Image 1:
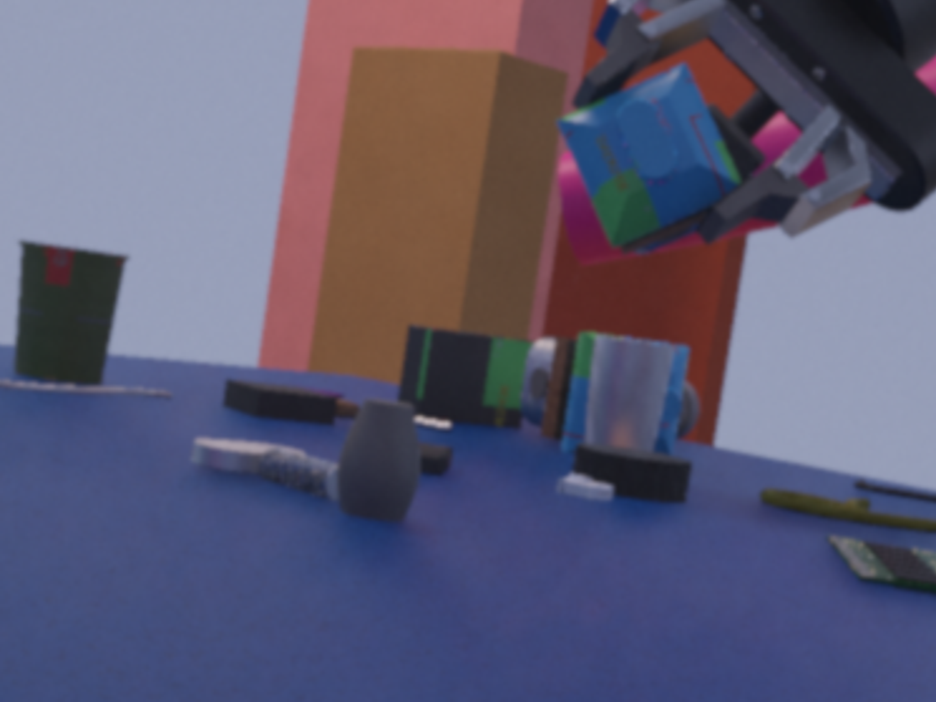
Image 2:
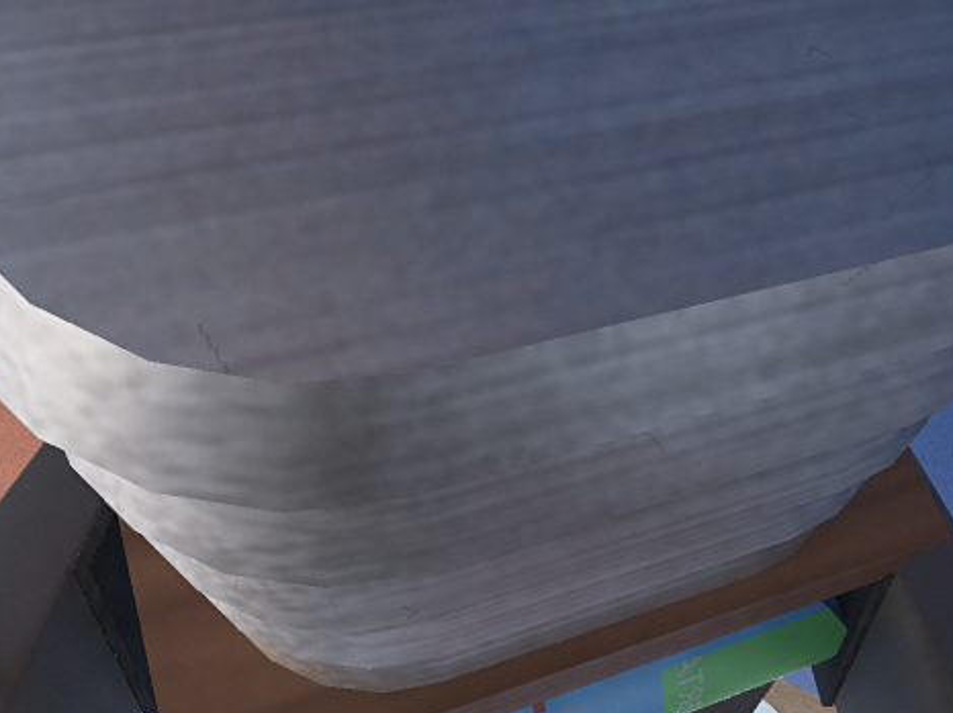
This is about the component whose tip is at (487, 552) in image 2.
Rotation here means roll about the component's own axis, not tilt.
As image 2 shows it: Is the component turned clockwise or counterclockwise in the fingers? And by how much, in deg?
Counterclockwise, 19 deg
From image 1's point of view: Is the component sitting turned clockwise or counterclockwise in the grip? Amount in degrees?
Clockwise, 19 deg
